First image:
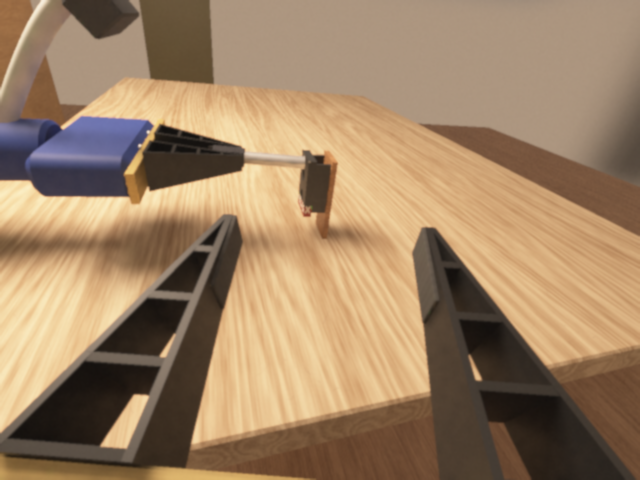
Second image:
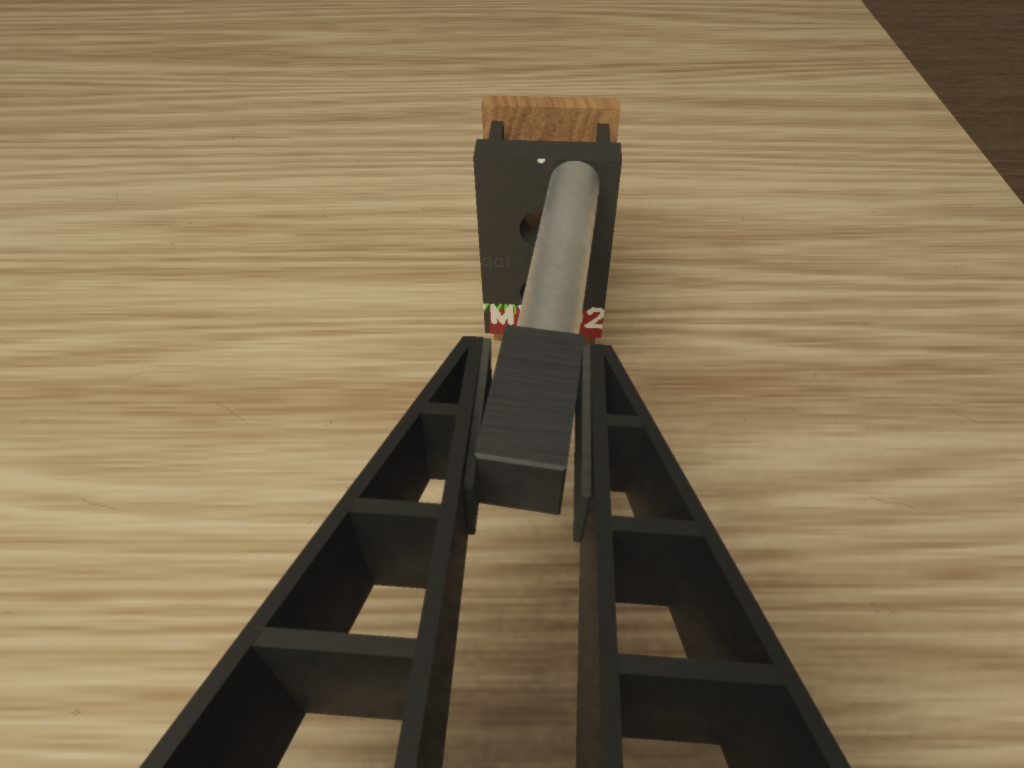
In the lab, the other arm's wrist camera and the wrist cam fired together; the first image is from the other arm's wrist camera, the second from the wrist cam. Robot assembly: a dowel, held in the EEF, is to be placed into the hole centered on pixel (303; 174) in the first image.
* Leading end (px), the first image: (304, 162)
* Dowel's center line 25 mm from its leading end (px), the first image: (277, 160)
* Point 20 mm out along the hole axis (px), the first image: (282, 174)
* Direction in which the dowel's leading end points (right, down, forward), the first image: [0.98, 0.04, 0.18]
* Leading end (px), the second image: (574, 183)
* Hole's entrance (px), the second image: (543, 229)
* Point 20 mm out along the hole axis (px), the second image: (539, 284)
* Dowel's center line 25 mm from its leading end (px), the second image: (562, 252)
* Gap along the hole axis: 1.6 mm
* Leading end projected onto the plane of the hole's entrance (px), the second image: (574, 179)
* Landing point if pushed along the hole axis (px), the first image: (306, 162)
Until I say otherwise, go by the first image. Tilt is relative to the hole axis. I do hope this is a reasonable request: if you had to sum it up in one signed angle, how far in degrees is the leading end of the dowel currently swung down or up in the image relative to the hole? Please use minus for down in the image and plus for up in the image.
-3°
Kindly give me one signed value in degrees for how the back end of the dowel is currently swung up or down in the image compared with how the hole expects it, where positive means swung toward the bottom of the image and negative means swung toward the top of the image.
-3°
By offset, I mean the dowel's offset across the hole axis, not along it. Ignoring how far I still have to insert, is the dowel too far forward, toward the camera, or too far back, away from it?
It's too far forward.
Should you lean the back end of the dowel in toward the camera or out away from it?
toward
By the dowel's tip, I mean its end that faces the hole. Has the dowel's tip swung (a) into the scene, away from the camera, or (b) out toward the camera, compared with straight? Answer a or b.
b
